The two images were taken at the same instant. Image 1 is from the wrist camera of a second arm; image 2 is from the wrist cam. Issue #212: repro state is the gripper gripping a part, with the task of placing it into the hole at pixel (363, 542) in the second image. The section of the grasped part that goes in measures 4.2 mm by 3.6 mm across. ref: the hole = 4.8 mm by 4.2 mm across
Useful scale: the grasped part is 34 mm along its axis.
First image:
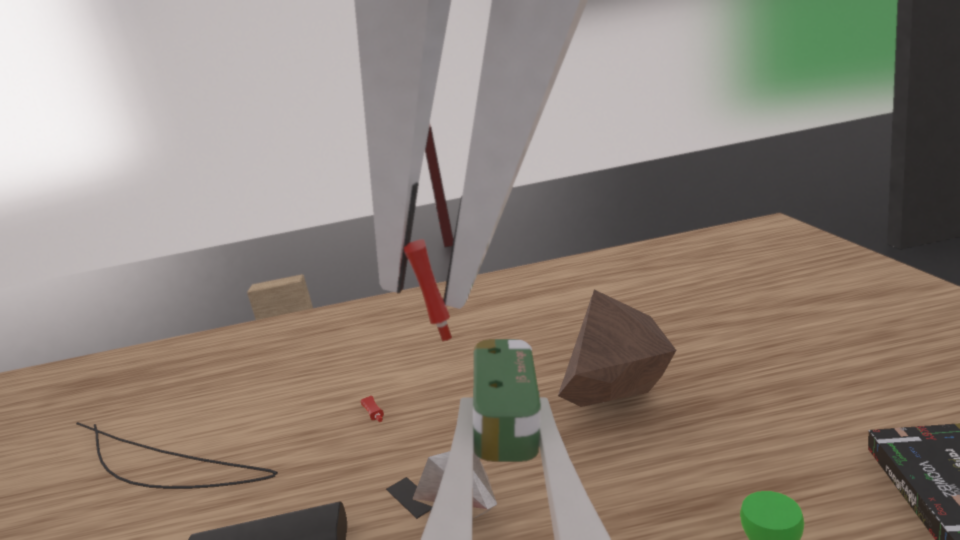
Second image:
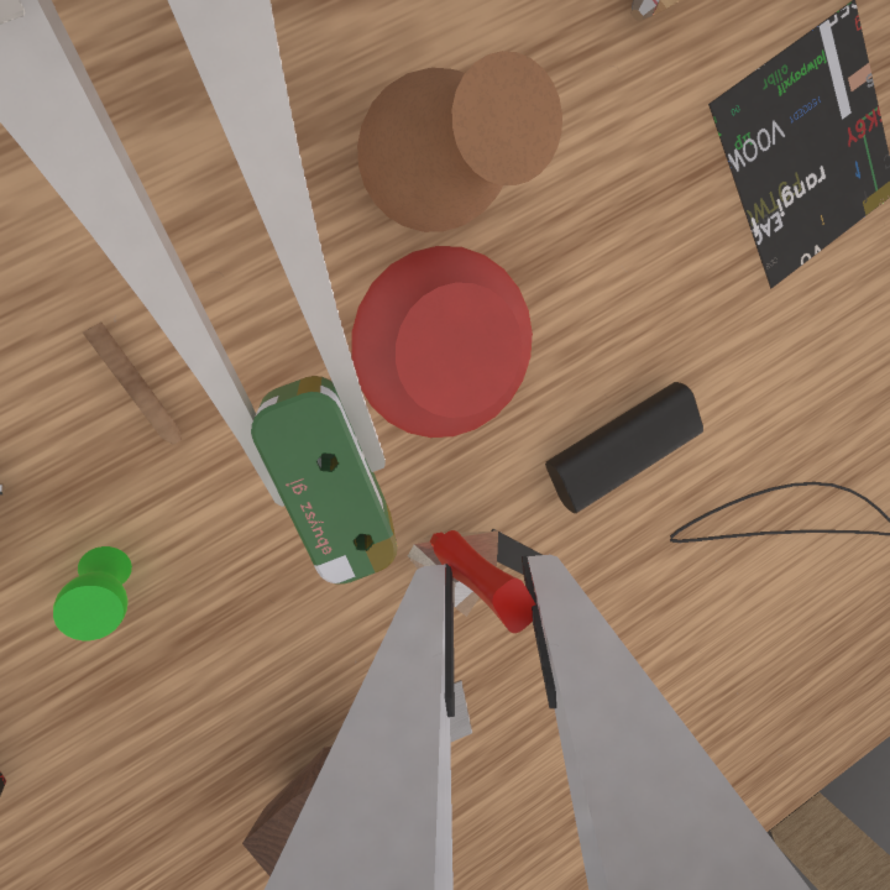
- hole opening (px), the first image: (494, 350)
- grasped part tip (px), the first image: (446, 338)
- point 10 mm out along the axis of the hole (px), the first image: (494, 322)
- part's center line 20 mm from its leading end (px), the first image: (428, 285)
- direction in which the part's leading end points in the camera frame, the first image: [0.28, 0.90, 0.34]
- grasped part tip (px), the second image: (437, 539)
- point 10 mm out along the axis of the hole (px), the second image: (365, 565)
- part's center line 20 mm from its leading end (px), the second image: (478, 574)
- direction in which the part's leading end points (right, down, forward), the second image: [-0.42, -0.21, 0.88]
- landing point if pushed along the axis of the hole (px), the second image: (436, 536)
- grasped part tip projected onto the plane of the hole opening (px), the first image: (447, 342)
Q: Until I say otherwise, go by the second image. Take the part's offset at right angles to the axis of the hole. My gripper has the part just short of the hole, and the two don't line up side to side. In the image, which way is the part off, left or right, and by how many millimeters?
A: Right, 16.5 mm
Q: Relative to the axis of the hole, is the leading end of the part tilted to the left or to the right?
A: left
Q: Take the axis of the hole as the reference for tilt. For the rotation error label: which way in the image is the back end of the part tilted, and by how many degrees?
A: Right, 16°
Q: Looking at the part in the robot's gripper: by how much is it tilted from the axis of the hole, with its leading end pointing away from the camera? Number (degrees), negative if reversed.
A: 3
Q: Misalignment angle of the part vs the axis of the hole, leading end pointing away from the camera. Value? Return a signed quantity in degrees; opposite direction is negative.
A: 3
